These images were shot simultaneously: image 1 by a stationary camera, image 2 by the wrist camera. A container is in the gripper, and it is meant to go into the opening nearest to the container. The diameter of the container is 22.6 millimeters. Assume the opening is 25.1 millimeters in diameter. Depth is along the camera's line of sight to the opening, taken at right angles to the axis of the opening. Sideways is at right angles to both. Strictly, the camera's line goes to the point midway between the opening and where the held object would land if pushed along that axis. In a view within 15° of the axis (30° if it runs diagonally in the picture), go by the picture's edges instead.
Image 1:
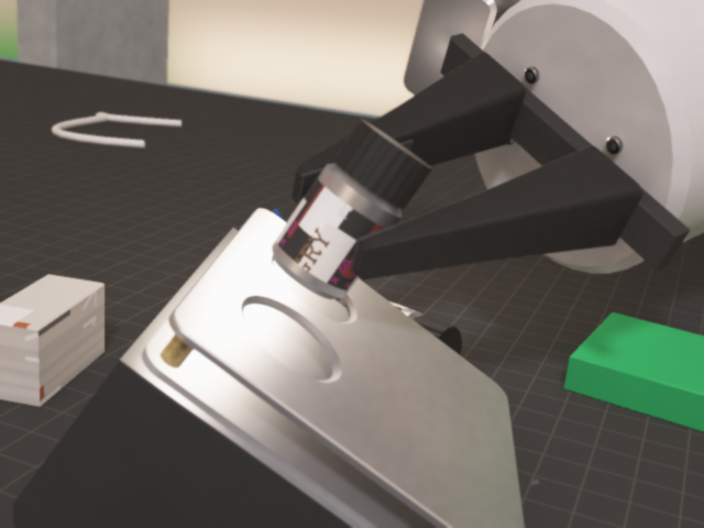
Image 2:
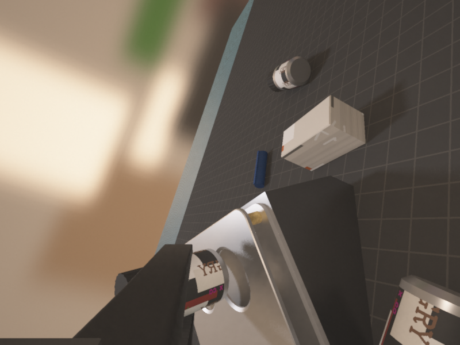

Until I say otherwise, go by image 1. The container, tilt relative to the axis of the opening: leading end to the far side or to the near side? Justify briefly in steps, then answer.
Leading end at (304, 277)
30 mm back along its center line: (371, 179)
If it were straight, that would be at (376, 186)
The difference has a component of 3.7 px to the far side
At about 0.93 px/mm, that's 3.7 / 0.93 = 4.0 mm
Its tail end leans asin(4.0 / 30) = 8° that way, so its leading end points to the near side
Answer: near side

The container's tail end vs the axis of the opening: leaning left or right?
left

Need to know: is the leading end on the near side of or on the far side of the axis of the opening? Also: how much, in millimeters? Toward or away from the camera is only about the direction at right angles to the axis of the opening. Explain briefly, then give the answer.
Image 1: leading end at (304, 277), opening at (314, 286)
Image 2: leading end at (216, 273), opening at (230, 278)
Let g be the gap along the axis, d the offset away from image 1's camera, and s the offset to the right in image 1
s ≈ -3.6 mm
In image 1 it looks 0.1 mm out along the axis: 0.94 g + 0.35 d = 0.1
In image 2 it looks 5.1 mm out along the axis: 0.89 g - 0.46 d + 0.07 s = 5.1
Solving: g = 2.6 mm, d = -6.6 mm
Answer: near side, 6.6 mm
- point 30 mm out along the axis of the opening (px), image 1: (385, 198)
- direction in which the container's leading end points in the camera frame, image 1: [-0.57, 0.80, 0.18]
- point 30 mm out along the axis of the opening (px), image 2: (164, 307)
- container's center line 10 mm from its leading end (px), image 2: (197, 279)
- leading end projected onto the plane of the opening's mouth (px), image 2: (220, 271)
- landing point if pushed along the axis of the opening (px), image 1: (298, 284)
